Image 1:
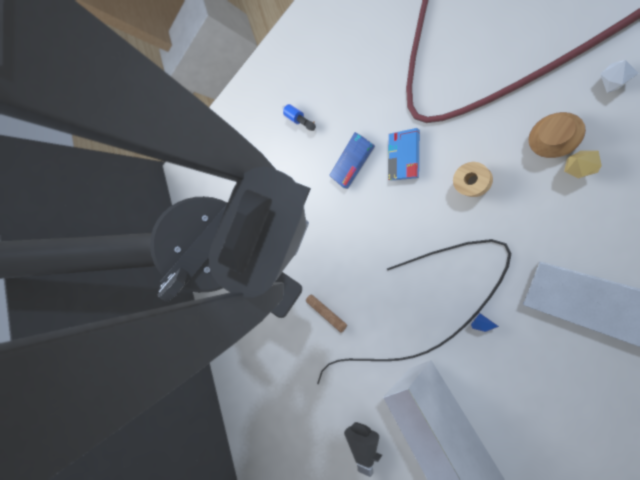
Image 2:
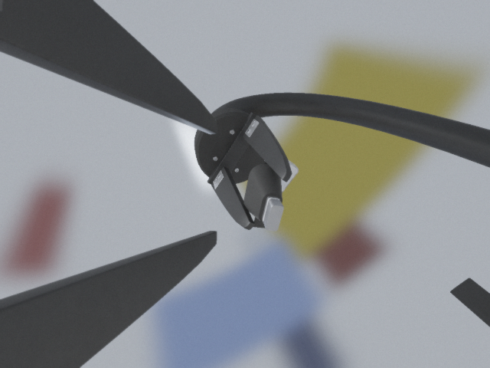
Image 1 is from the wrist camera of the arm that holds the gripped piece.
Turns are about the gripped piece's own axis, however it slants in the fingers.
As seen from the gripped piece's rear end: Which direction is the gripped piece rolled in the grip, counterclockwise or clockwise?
clockwise
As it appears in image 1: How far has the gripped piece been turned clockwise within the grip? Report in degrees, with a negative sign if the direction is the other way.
23
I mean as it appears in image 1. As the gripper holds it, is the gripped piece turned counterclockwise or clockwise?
clockwise
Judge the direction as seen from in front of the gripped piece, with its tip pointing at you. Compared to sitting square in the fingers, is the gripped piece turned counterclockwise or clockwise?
counterclockwise
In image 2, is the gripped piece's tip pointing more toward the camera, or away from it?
toward
